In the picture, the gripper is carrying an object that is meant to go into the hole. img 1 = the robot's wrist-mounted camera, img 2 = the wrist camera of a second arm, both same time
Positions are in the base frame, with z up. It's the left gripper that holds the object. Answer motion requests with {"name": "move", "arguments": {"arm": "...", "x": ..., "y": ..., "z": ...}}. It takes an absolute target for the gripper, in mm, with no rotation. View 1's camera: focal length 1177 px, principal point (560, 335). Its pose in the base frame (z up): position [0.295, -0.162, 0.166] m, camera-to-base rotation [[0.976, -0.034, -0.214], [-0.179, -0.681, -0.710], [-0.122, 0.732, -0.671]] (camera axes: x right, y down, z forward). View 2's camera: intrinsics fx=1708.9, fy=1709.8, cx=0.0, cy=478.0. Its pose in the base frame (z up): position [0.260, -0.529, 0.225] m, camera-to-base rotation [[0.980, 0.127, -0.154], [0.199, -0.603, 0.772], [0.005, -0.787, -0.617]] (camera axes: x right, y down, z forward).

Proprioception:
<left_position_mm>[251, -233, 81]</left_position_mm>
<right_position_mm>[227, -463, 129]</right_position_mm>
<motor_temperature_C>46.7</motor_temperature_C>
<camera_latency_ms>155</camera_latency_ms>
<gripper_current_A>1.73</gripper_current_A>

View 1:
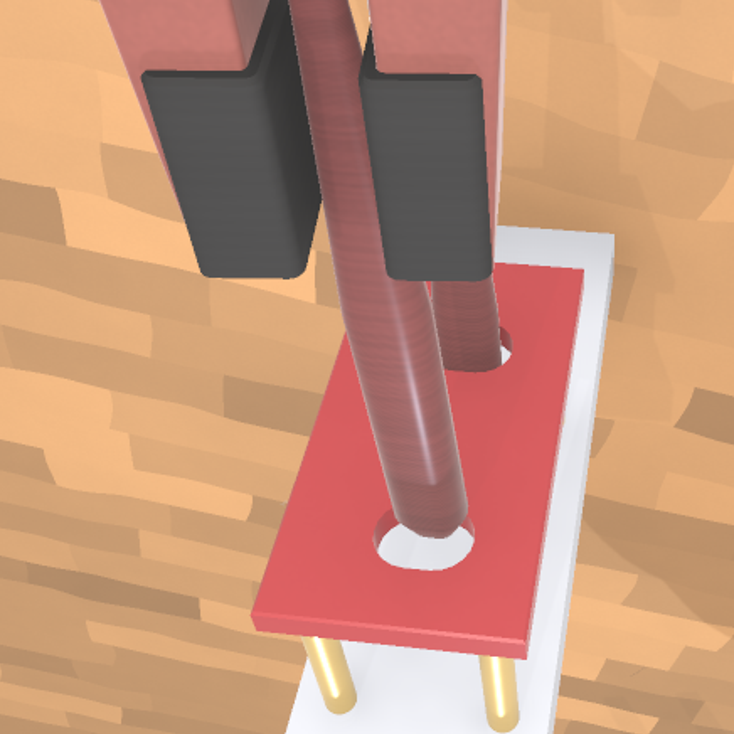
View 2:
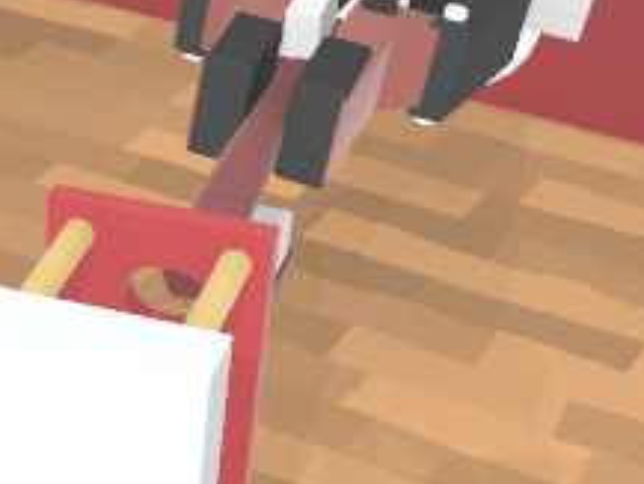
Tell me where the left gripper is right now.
[251, -233, 81]
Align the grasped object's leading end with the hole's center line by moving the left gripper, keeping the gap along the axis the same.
{"name": "move", "arguments": {"arm": "left", "x": 250, "y": -233, "z": 82}}
